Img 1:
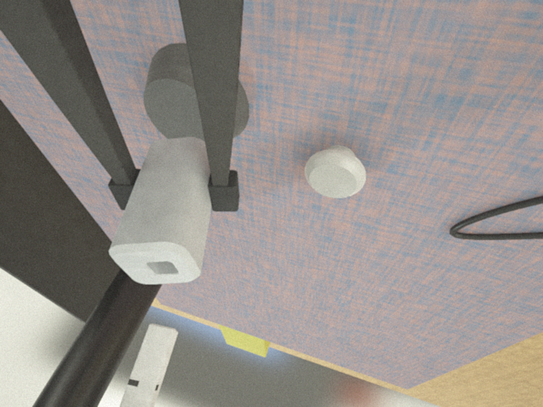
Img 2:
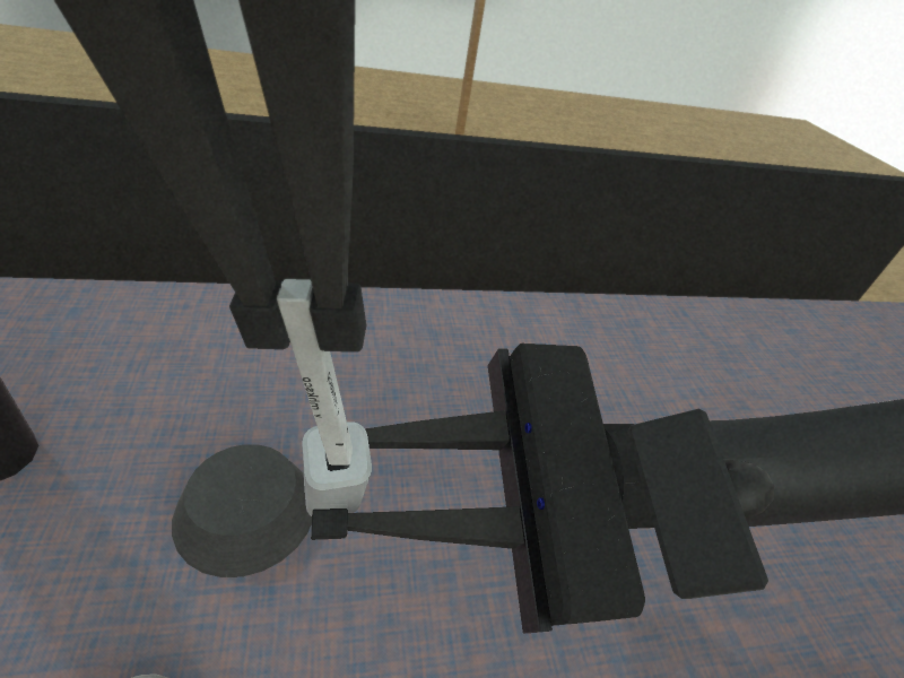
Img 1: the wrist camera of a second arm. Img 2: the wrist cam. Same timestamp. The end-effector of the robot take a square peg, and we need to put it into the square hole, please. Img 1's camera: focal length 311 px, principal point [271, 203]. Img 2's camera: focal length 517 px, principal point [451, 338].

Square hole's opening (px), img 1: [162, 268]
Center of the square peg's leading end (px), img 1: [164, 327]
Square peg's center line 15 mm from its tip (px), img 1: [143, 388]
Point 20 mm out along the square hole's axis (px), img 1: [146, 333]
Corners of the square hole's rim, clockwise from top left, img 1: [144, 263], [170, 261], [179, 274], [155, 275]
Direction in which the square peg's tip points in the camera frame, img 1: [0.19, -0.85, 0.49]
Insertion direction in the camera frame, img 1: [0.00, -0.76, 0.65]
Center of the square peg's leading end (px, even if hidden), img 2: [341, 455]
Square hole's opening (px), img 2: [337, 458]
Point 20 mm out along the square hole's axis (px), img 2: [340, 440]
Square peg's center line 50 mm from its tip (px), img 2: [315, 363]
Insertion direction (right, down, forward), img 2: [-0.23, 0.50, 0.83]
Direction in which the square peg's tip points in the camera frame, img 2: [-0.03, 0.66, 0.75]
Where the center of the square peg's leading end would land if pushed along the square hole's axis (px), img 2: [338, 471]
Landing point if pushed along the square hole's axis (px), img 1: [177, 268]
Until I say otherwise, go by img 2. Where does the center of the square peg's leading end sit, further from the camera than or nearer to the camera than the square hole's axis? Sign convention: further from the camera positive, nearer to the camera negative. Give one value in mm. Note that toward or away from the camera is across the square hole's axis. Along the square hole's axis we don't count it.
-4.8
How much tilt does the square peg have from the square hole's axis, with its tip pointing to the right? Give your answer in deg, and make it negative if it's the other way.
12
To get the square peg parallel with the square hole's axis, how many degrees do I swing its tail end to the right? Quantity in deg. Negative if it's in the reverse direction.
12
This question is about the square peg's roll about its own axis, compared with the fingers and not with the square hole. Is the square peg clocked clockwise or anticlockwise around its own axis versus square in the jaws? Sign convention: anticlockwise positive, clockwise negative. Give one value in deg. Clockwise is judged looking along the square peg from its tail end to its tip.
0
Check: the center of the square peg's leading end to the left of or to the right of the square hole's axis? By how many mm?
Right, 1.0 mm
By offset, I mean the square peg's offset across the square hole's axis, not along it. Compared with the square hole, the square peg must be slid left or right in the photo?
Left
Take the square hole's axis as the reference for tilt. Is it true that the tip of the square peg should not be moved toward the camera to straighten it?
Yes
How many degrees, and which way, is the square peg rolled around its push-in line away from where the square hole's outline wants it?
15° clockwise.
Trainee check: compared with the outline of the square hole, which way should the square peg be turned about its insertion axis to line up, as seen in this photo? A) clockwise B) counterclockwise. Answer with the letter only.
B
